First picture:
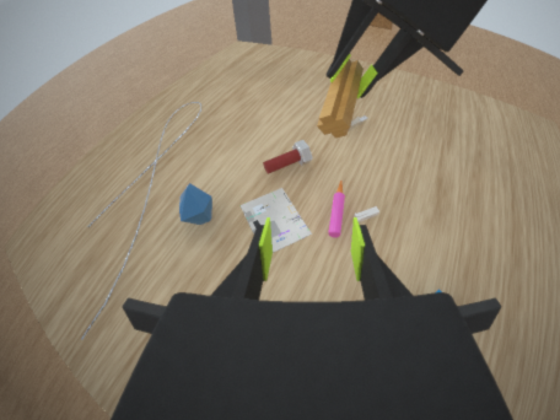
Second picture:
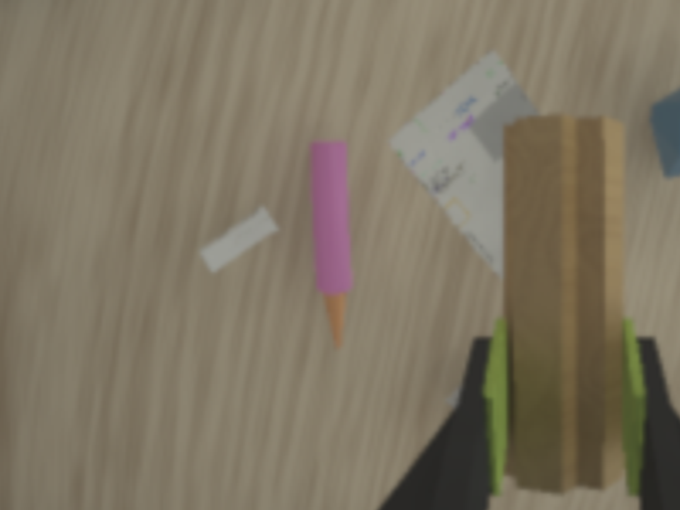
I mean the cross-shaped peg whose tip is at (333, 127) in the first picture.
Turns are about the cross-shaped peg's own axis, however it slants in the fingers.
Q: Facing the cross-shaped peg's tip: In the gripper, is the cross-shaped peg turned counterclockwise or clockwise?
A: clockwise
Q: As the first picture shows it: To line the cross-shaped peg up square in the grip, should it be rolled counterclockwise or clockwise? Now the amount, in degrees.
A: counterclockwise, 26°
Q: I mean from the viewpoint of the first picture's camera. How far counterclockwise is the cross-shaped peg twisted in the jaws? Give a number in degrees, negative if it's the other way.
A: -26
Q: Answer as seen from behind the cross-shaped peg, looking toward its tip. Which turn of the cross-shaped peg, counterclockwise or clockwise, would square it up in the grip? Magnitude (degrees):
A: clockwise, 26°
